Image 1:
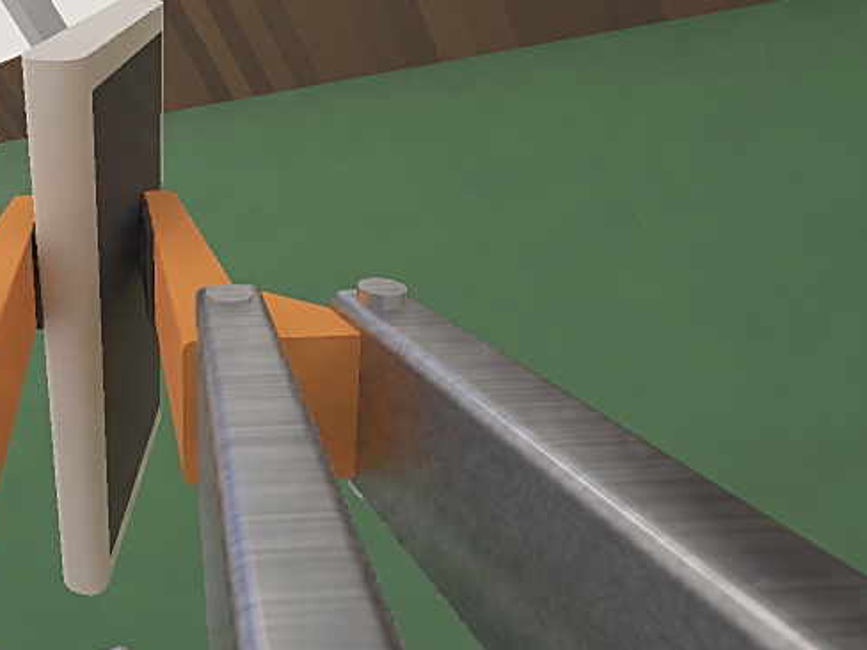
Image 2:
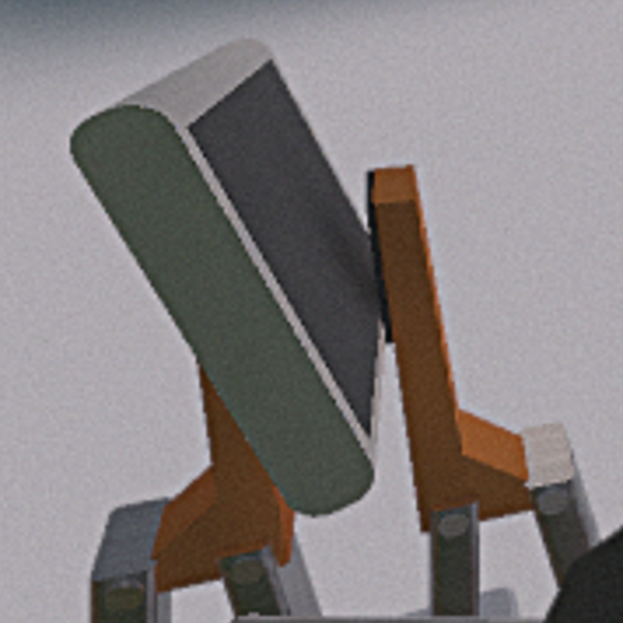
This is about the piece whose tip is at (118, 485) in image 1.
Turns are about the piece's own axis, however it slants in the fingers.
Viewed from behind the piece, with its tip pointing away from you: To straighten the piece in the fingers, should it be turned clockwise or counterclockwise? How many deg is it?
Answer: Counterclockwise, 18°
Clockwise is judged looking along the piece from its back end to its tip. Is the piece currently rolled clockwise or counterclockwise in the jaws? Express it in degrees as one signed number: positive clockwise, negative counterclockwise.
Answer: +18
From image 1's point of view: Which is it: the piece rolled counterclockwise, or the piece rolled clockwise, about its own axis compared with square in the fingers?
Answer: Clockwise
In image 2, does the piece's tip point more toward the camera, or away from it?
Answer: Toward
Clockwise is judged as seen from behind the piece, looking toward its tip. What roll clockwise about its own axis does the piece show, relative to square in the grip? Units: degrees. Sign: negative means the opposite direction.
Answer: +18
